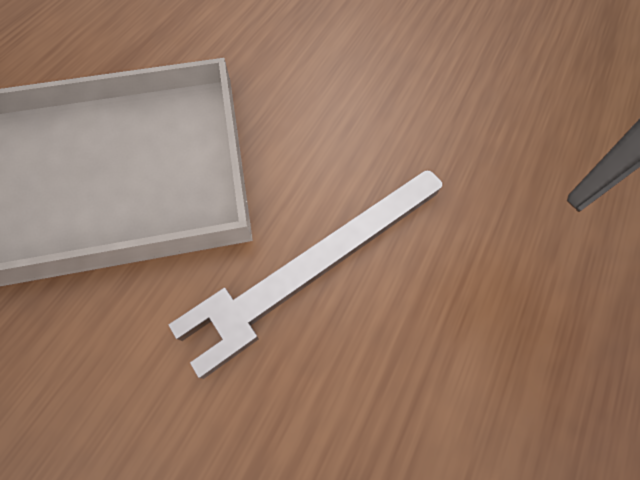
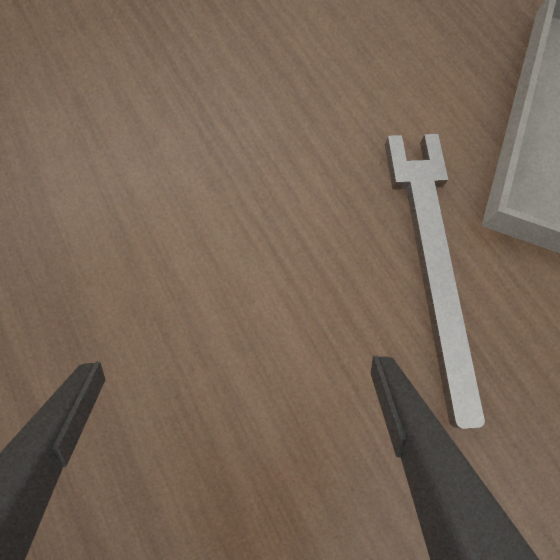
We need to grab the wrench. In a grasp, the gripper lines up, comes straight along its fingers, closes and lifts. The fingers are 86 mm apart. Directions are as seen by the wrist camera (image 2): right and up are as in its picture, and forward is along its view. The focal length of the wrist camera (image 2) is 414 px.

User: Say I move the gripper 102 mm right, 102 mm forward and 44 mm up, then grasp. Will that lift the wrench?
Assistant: Yes

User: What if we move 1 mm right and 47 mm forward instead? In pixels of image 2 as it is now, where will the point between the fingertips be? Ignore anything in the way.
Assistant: (252, 345)

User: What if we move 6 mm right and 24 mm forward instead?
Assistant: (260, 353)

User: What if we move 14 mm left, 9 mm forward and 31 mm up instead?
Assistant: (201, 270)

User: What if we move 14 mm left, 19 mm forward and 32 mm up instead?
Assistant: (205, 270)
